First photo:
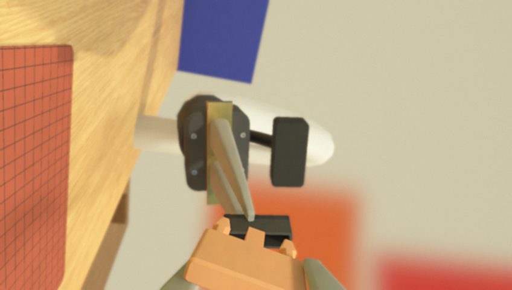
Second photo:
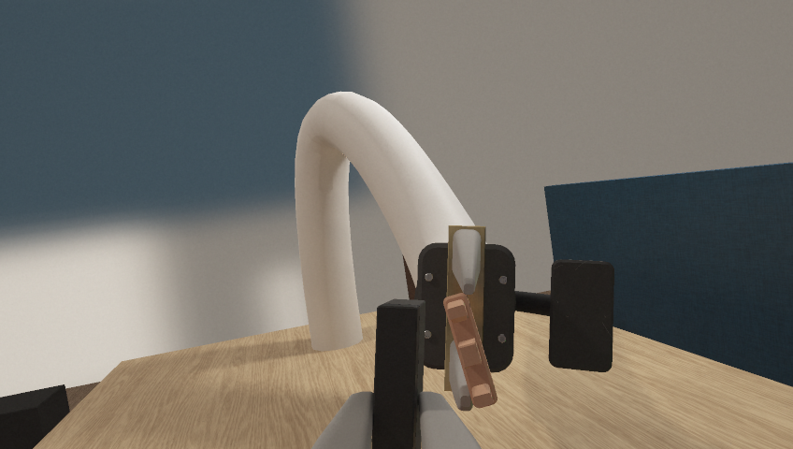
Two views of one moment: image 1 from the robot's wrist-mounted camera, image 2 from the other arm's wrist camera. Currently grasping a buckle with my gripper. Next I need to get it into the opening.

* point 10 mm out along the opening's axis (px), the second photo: (410, 366)
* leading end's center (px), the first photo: (254, 234)

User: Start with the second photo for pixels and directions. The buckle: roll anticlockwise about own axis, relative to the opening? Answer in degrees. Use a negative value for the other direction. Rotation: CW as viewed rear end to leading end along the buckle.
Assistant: -18
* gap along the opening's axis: 30 mm
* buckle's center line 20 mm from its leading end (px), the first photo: (250, 258)
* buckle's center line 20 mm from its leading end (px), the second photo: (469, 348)
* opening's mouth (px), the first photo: (255, 240)
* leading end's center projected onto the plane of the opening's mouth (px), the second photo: (470, 375)

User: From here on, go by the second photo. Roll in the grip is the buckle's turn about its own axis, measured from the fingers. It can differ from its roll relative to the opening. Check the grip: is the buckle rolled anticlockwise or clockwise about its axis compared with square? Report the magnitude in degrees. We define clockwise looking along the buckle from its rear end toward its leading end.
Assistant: 18 degrees clockwise
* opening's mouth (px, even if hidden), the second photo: (406, 373)

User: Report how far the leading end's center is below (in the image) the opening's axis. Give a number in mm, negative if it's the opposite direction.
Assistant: 0
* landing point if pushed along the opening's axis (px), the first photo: (256, 209)
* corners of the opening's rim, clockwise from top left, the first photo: (220, 233), (290, 235), (289, 246), (220, 245)

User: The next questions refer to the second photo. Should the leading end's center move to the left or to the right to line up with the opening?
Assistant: left
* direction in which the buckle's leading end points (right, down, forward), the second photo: [-0.14, -0.12, -0.98]

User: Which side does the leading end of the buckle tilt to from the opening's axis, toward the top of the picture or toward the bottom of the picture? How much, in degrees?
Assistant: 3 degrees up

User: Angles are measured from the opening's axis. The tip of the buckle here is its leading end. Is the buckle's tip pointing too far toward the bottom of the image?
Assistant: No
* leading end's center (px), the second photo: (469, 355)
